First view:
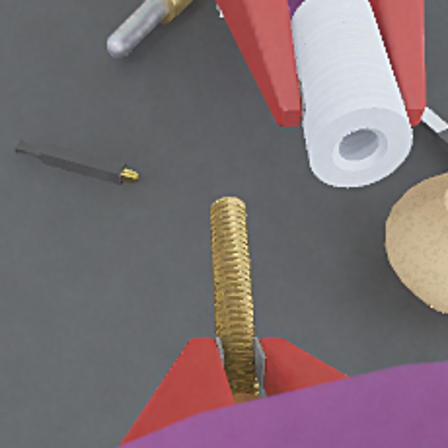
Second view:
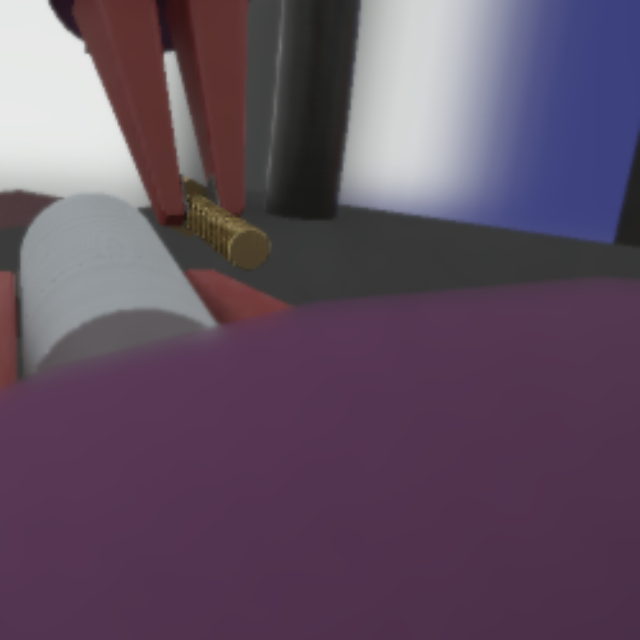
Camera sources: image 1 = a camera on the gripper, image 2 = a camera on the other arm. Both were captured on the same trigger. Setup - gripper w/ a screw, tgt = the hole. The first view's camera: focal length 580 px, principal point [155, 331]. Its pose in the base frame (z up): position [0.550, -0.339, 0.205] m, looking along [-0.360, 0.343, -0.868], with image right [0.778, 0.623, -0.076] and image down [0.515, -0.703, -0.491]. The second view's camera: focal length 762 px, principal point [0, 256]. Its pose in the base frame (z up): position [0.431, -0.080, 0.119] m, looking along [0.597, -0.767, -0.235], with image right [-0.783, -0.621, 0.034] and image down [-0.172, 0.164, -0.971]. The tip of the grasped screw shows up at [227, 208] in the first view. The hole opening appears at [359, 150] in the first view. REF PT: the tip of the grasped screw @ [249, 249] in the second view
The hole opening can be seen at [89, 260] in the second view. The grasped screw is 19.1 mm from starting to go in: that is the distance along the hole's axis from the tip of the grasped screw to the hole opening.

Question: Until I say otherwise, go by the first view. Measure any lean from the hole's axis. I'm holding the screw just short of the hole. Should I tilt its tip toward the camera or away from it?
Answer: Away from the camera.
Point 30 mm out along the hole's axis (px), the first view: [379, 227]
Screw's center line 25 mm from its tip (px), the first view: [232, 284]
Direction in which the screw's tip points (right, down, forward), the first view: [0.02, -0.88, 0.48]
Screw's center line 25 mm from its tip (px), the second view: [219, 229]
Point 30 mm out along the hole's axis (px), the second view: [77, 222]
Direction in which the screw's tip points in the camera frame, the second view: [-0.01, 0.22, -0.98]
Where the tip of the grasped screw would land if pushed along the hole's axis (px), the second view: [277, 276]
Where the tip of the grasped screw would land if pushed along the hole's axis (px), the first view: [225, 161]
